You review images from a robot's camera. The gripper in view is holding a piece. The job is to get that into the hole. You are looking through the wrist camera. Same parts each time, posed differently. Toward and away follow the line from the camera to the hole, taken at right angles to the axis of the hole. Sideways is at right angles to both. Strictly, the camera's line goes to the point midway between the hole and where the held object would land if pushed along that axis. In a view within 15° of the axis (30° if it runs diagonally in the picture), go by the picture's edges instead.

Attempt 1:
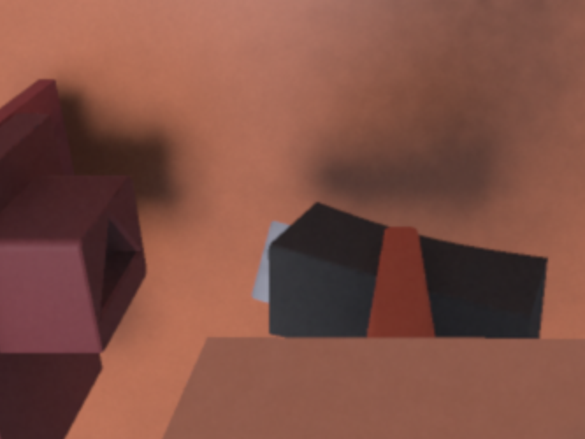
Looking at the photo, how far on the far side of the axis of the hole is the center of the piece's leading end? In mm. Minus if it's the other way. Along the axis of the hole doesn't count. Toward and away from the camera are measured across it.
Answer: 3.1
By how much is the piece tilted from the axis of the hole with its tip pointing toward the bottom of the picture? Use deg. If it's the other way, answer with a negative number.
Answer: -13.2
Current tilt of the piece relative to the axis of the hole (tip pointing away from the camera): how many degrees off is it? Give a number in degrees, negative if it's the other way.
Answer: 17.3
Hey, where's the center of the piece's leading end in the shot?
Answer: (271, 258)

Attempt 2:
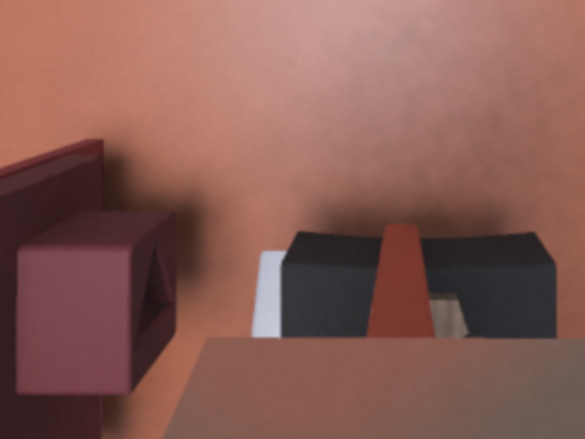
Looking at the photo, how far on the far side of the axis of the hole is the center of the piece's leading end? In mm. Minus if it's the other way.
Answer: -0.2
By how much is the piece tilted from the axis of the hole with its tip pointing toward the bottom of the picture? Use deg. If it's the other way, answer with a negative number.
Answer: -0.2
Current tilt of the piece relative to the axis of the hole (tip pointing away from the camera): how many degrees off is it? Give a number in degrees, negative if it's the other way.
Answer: 0.3
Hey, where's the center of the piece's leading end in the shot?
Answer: (260, 296)

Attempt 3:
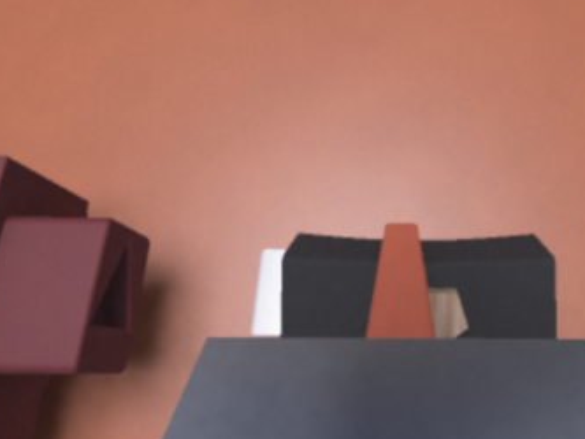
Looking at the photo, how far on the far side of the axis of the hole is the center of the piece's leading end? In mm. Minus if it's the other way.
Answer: -3.3
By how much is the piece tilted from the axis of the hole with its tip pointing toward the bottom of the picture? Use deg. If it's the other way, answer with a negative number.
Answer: 0.3
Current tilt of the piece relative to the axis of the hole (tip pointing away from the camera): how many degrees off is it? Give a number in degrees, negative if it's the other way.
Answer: 0.5
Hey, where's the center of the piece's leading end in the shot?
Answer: (260, 295)

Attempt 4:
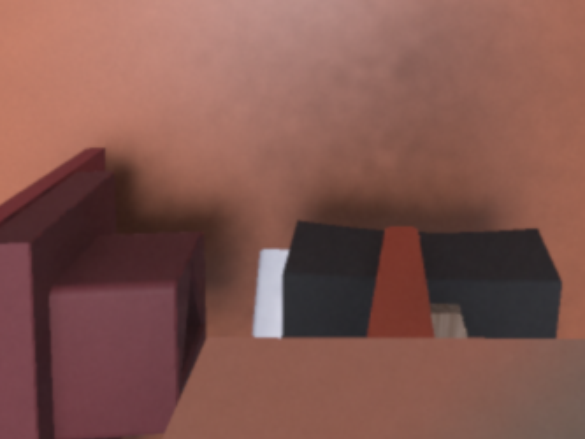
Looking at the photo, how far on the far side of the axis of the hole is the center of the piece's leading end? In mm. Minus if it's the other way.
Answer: 1.7
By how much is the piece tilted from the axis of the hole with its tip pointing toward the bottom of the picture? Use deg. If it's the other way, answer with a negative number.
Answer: -4.1
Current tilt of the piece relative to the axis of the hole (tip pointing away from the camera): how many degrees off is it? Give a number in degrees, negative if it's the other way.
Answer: 3.0
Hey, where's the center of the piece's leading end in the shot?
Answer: (260, 290)

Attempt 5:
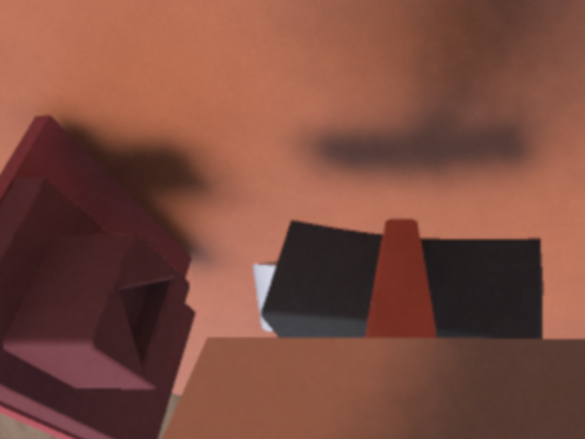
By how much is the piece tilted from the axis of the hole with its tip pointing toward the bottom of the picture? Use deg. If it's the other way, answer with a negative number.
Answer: -6.0
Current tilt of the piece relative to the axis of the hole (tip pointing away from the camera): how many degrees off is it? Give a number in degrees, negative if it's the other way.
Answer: 0.4
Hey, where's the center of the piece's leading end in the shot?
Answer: (266, 283)

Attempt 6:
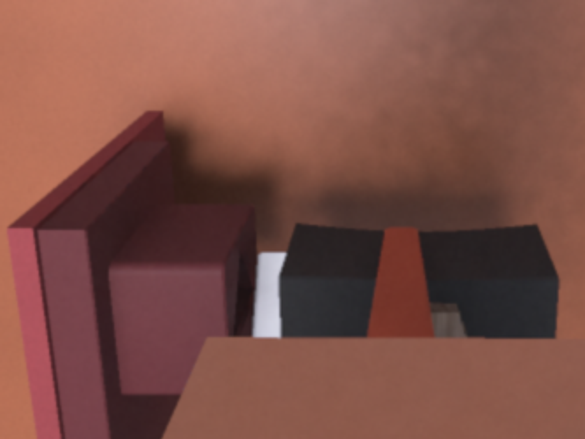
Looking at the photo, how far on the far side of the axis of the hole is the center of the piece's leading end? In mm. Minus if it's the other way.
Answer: 0.0
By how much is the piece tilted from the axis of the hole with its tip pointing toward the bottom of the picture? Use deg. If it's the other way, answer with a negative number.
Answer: 0.0
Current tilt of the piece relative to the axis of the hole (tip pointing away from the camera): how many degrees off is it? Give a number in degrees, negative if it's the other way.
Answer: 0.0
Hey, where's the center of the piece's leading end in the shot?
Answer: (260, 293)

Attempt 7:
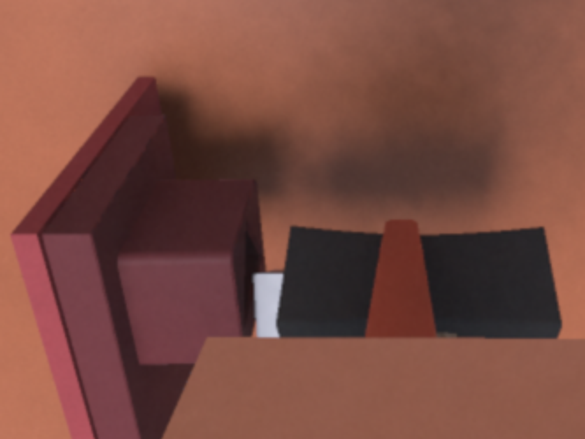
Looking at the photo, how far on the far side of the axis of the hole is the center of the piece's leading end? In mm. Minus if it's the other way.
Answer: -1.0
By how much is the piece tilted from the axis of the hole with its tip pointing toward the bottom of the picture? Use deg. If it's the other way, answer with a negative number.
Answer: -1.2
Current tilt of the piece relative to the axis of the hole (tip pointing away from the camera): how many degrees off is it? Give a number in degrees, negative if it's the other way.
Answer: 1.1
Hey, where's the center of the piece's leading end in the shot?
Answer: (260, 295)

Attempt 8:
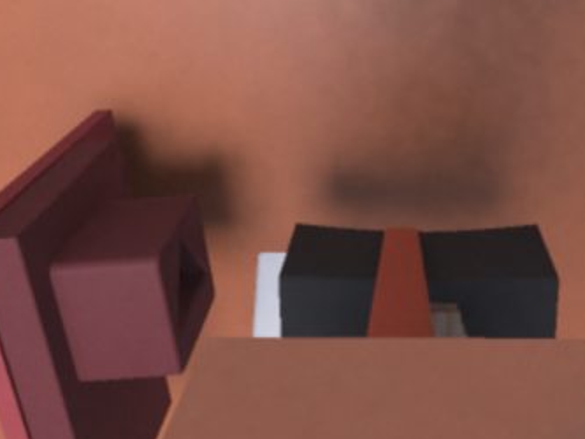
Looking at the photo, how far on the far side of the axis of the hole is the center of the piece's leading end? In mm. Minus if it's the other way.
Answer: -4.8
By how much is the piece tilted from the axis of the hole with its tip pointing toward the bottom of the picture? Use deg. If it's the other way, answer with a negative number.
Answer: -3.9
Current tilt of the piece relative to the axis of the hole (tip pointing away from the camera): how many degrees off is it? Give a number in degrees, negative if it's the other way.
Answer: -2.6
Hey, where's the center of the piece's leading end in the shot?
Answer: (260, 293)
